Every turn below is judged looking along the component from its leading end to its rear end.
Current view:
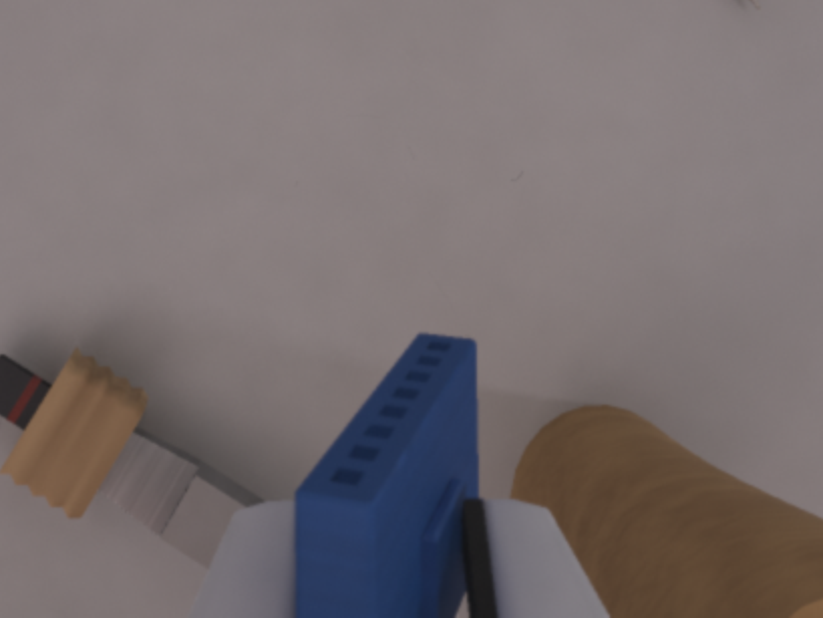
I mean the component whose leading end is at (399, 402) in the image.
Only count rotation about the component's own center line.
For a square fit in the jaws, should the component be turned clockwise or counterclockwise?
Counterclockwise
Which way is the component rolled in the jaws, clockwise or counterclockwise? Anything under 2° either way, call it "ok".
Clockwise
